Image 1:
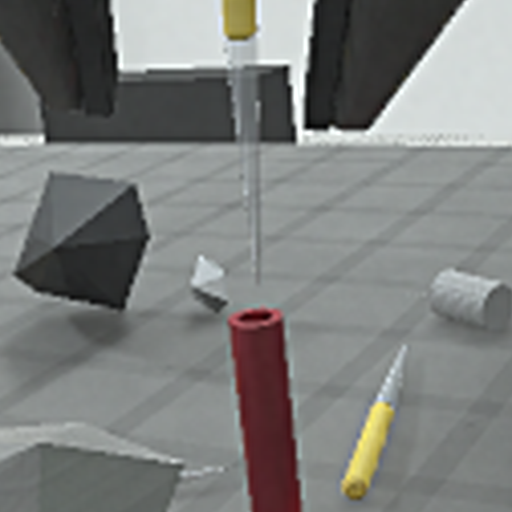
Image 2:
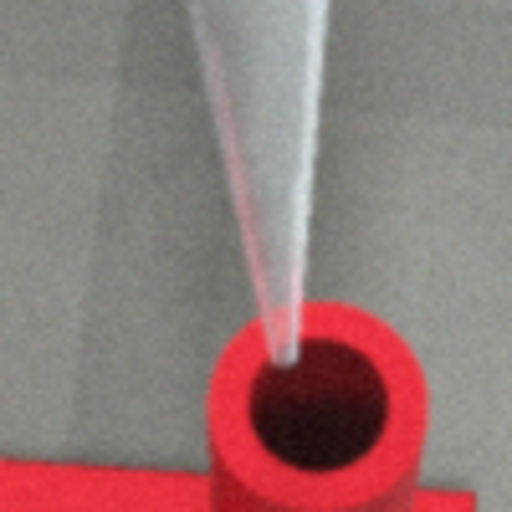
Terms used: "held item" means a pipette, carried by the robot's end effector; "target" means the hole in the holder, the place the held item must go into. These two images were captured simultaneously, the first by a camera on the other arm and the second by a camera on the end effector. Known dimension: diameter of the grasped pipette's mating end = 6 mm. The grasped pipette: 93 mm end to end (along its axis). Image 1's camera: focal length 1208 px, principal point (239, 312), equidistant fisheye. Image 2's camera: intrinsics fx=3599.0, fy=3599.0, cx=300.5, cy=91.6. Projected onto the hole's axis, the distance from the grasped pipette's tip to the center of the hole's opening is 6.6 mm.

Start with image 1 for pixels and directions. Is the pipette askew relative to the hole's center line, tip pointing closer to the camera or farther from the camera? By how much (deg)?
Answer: Farther, 1°
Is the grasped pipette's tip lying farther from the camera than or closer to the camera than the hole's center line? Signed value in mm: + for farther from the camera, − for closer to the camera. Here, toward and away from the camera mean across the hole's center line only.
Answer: -1.0
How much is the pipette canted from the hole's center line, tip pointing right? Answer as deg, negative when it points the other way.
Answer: -2
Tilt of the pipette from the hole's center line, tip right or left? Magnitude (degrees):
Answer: Left, 2°
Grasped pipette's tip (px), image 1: (259, 285)
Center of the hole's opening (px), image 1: (255, 317)
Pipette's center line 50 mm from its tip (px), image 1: (240, 27)
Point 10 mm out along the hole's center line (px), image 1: (249, 268)
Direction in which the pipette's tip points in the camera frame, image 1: [0.08, 0.94, 0.35]
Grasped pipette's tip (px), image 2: (283, 354)
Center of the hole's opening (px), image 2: (318, 404)
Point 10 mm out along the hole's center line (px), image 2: (323, 336)
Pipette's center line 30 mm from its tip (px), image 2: (265, 102)
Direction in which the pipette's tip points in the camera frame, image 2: [0.02, 0.40, 0.92]
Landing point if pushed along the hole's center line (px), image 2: (281, 398)
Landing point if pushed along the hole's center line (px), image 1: (263, 317)
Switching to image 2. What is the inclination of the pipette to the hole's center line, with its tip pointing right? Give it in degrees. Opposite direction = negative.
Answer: 2
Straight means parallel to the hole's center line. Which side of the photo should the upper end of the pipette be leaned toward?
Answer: The right.
